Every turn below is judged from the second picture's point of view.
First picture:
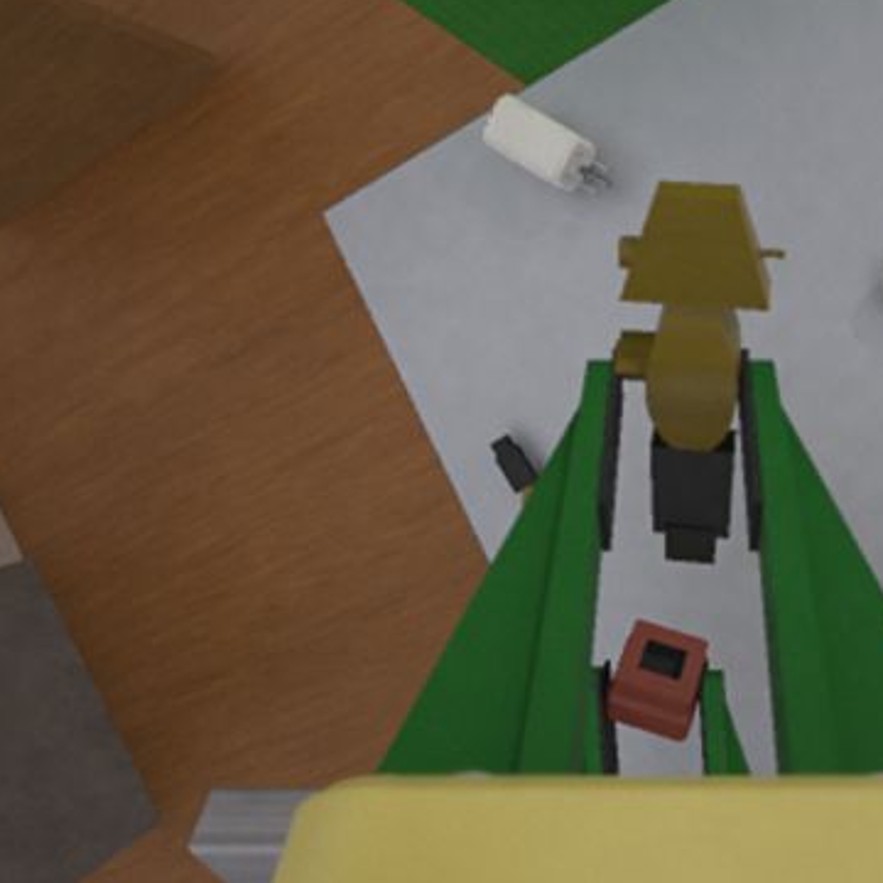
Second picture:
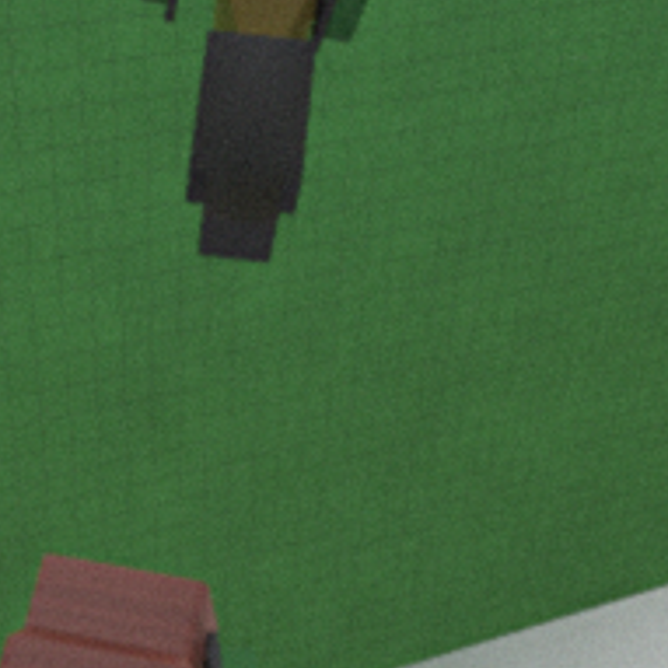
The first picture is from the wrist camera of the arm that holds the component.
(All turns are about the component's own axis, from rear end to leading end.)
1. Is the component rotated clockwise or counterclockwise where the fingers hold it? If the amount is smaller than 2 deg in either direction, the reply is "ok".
counterclockwise
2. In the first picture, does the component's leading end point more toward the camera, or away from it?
away
